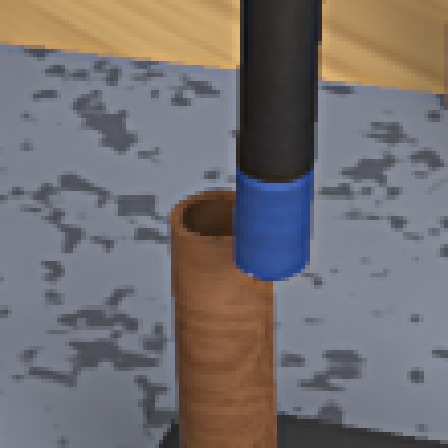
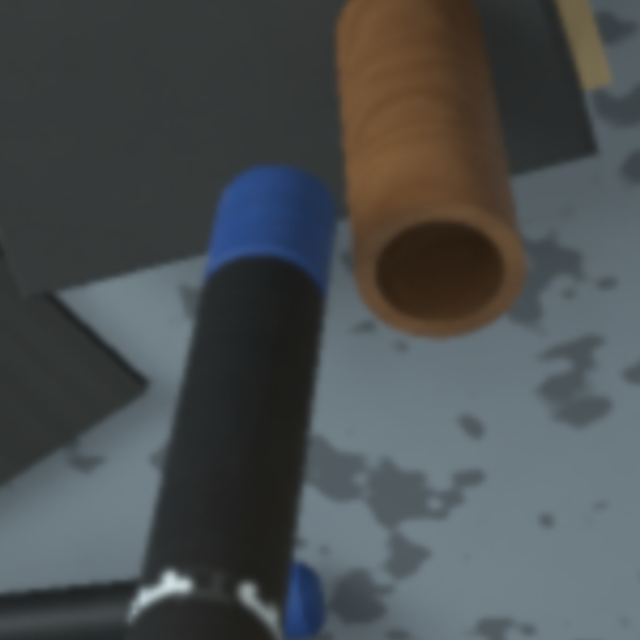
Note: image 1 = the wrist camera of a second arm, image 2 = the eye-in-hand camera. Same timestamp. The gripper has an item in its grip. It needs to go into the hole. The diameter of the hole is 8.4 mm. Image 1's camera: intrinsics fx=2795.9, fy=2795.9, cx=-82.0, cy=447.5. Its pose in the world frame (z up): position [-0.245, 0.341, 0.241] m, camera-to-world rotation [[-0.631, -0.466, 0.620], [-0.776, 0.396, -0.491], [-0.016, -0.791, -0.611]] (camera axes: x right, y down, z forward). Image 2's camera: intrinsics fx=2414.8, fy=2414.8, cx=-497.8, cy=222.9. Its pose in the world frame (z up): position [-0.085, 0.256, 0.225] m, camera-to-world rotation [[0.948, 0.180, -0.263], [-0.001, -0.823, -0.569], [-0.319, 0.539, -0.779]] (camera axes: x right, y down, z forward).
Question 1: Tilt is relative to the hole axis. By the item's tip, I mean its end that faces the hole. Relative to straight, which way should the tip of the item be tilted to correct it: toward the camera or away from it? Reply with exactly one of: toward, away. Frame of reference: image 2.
toward

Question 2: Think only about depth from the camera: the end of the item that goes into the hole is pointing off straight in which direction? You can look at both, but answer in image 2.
Away from the camera
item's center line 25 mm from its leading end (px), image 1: (279, 62)
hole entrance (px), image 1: (220, 216)
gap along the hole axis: 0.5 mm
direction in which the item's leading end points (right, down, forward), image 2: [0.34, -0.48, 0.81]
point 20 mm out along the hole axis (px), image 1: (214, 51)
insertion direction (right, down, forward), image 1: [0.09, 0.81, 0.58]

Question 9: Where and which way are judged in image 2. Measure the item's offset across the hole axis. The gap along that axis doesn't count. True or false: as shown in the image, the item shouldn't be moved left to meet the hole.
True

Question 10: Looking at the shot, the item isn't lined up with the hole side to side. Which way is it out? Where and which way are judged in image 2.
Left
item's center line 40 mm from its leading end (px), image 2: (220, 550)
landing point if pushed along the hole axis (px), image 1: (271, 268)

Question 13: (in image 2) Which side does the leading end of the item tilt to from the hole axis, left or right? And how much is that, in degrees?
right, 5 degrees

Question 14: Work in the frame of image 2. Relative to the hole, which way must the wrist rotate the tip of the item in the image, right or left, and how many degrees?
Left, 5 degrees
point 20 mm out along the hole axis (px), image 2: (462, 443)
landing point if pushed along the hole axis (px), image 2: (278, 205)
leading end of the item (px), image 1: (271, 264)
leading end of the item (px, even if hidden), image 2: (278, 208)
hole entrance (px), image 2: (439, 271)
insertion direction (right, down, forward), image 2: [0.25, -0.52, 0.82]

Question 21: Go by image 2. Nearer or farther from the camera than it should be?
nearer

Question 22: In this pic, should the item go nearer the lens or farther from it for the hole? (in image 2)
Farther

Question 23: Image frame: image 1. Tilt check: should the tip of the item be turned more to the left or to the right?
right

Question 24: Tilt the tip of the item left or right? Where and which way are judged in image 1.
Right
